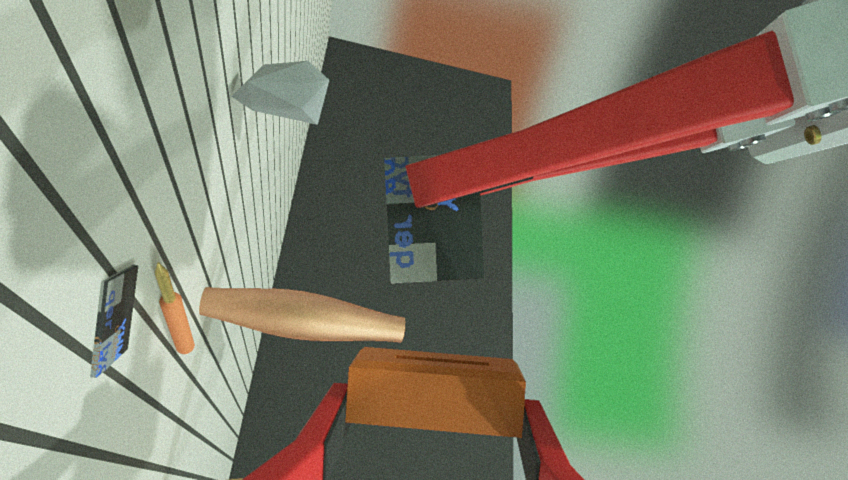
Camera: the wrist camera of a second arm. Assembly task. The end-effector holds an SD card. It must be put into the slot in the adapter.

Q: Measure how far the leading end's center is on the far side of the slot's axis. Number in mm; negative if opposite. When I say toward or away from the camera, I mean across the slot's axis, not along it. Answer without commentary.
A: -3.6
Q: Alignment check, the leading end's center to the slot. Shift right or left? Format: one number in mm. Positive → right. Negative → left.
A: 2.8
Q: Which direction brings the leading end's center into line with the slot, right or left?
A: right
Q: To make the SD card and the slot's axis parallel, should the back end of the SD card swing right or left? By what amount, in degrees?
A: right, 7 degrees
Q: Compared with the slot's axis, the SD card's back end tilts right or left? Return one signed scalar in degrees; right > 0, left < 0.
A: -7
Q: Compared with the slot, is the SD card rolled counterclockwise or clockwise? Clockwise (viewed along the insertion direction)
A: counterclockwise
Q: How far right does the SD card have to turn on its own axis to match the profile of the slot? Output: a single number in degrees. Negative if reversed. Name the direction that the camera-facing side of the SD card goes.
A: -4
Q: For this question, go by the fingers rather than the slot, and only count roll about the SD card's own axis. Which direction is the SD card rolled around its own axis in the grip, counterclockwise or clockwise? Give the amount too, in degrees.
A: counterclockwise, 13 degrees
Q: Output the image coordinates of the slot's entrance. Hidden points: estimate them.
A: (442, 360)
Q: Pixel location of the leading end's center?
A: (437, 280)
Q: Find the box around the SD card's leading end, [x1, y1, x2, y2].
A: [390, 277, 484, 283]
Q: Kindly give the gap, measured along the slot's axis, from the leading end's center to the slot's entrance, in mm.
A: 21.7 mm
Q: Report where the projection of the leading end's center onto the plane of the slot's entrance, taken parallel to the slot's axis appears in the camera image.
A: (431, 363)
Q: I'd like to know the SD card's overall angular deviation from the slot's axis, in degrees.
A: 7 degrees
